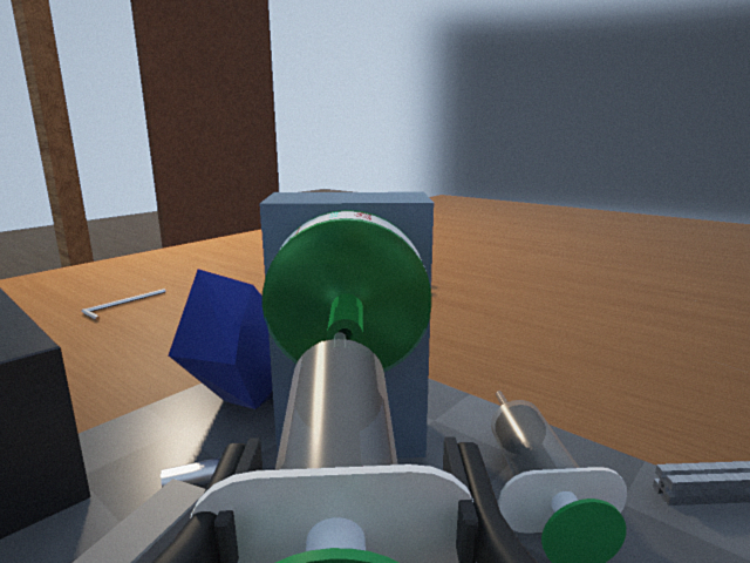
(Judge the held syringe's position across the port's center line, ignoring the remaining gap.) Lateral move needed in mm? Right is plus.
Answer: 1 mm
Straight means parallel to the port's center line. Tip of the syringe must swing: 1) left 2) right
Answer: 2
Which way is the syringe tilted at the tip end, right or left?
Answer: Left
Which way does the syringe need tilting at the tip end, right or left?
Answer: Right
